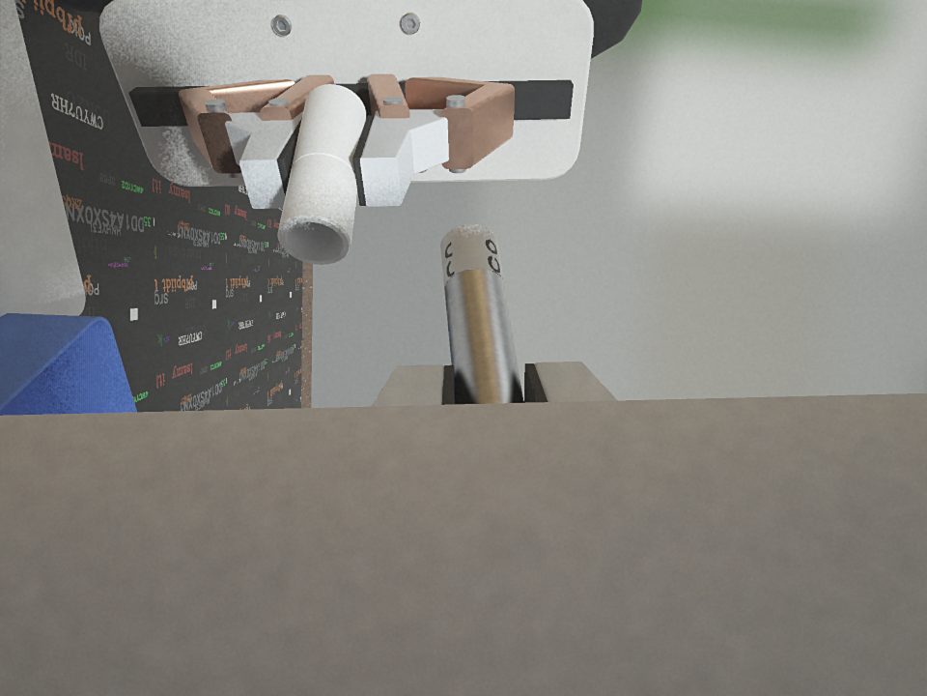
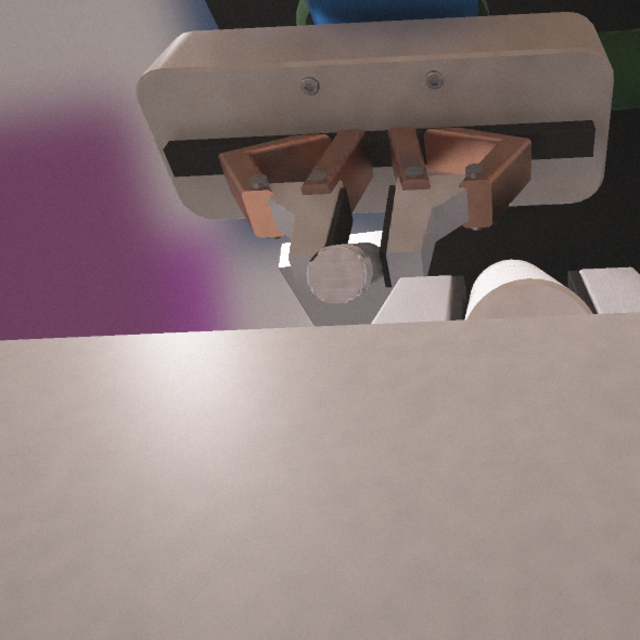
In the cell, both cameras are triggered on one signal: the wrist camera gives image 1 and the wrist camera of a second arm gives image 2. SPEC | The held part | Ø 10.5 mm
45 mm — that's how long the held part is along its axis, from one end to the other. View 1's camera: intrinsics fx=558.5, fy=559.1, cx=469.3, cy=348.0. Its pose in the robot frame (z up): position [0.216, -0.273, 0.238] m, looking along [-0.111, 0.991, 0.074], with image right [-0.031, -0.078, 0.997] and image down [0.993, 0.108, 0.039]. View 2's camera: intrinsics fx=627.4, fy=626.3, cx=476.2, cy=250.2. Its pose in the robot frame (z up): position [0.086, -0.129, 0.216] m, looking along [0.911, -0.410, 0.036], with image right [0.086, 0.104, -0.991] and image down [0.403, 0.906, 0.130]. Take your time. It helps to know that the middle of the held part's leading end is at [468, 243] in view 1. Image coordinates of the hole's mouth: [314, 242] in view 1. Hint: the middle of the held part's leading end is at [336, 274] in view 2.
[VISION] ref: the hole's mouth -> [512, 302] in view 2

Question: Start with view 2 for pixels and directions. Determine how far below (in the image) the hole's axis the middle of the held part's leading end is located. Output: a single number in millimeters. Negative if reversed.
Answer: -4.0
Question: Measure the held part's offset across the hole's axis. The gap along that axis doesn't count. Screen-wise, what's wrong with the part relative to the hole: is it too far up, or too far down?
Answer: It's too far up on the screen.
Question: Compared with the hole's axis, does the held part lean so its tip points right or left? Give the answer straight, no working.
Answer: right
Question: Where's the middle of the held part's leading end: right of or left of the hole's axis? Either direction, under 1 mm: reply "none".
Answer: left
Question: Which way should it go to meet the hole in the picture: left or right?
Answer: Right
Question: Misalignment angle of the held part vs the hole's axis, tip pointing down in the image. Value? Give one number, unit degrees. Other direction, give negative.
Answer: -0.3
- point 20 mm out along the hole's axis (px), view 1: [301, 326]
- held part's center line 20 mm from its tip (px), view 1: [480, 333]
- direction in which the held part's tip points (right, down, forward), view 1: [-0.10, -0.84, 0.53]
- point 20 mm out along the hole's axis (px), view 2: [508, 290]
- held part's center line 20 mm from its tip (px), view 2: [352, 268]
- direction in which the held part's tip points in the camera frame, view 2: [0.06, 0.03, -1.00]
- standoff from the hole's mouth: 6.1 mm
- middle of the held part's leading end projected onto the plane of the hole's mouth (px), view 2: [327, 277]
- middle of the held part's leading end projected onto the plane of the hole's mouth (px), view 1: [467, 219]
